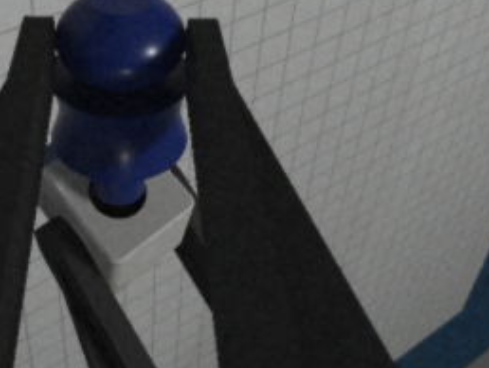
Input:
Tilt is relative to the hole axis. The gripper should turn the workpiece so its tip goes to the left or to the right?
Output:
So the tip goes to the left.

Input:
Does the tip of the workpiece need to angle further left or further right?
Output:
Further left

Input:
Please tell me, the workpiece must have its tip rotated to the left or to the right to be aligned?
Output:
To the left.

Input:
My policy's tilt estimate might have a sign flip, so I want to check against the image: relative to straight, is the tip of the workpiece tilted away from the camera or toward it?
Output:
The tip is tilted toward the camera.

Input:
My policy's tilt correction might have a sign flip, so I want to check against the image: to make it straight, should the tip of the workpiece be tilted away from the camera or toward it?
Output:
The tip should be tilted away from the camera.
